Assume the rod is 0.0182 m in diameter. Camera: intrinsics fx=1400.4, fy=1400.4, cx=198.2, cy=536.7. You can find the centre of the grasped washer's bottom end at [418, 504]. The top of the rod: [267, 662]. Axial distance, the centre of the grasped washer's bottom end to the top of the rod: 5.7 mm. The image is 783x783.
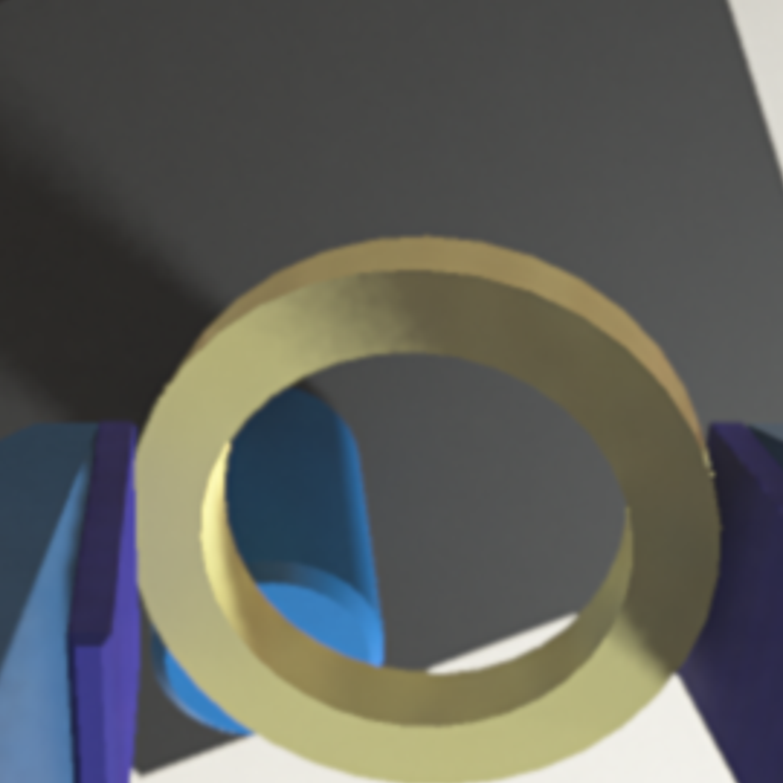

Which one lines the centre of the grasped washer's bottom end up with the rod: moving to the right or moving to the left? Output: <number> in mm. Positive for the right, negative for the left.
-11.9
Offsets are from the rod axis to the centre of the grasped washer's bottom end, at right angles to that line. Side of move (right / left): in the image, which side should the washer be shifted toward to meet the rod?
Left
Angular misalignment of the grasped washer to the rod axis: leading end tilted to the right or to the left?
right
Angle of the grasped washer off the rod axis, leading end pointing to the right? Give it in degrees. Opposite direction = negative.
+11
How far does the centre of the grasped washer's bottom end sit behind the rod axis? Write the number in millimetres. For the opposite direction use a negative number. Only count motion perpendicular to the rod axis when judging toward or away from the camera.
-17.8
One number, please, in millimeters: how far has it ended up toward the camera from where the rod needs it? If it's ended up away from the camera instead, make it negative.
+17.8 mm
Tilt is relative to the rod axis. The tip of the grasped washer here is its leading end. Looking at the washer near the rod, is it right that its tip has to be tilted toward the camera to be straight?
Yes
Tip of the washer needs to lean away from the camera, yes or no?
No
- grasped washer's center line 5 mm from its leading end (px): [412, 540]
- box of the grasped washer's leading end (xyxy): [153, 236, 707, 728]
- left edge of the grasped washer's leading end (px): [156, 510]
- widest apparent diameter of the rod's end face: 203 px
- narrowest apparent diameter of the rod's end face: 151 px
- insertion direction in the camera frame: [0.01, -0.60, 0.80]
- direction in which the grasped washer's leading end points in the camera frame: [0.22, -0.47, 0.85]
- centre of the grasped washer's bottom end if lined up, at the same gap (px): [269, 714]
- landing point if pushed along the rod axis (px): [409, 457]
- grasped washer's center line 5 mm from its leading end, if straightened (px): [427, 550]
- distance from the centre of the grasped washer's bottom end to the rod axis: 21.4 mm
